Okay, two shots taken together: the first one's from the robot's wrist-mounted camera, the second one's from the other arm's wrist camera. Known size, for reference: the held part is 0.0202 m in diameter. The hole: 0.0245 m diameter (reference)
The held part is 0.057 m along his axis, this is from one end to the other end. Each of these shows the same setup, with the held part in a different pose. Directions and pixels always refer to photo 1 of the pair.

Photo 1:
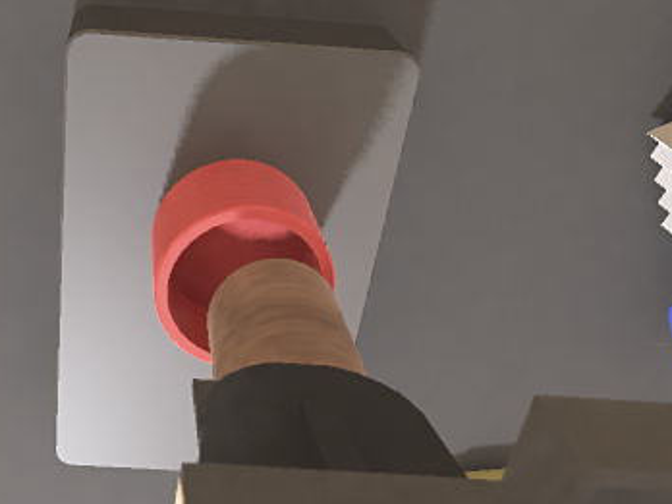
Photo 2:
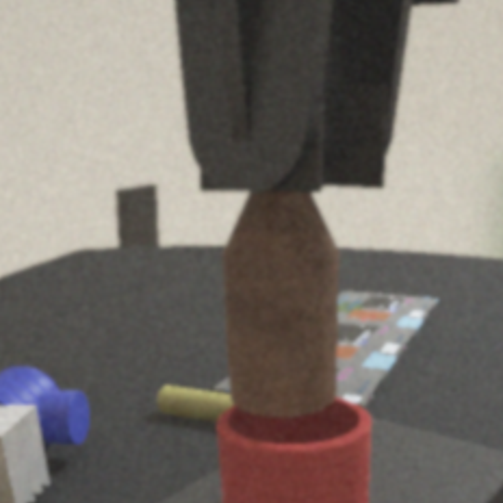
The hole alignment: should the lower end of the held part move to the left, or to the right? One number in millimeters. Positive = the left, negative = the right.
3
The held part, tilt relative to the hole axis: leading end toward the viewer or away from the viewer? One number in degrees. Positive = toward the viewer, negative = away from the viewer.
-4
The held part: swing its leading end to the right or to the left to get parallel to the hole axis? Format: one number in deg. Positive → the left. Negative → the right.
1
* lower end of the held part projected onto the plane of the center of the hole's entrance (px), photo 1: (269, 309)

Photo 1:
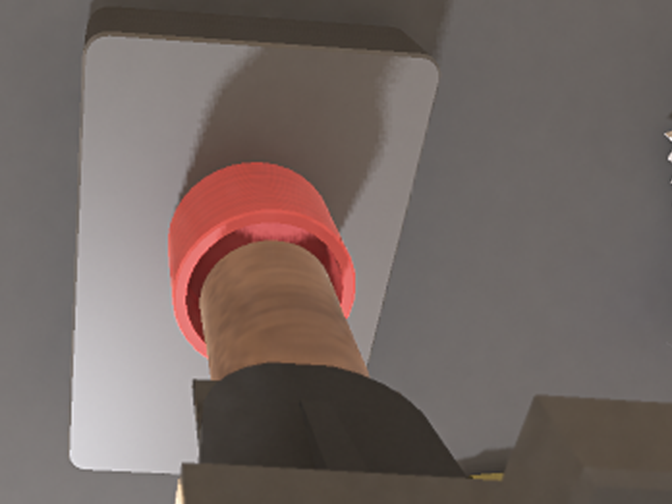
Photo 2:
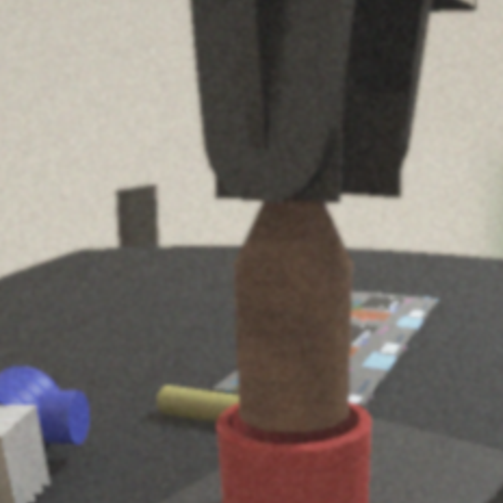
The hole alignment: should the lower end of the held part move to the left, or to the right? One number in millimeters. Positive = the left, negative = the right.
0
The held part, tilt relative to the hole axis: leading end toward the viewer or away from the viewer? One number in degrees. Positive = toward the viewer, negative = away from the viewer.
0
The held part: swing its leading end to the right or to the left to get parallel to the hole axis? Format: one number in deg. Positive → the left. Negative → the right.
0
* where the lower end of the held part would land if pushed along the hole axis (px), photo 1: (264, 296)
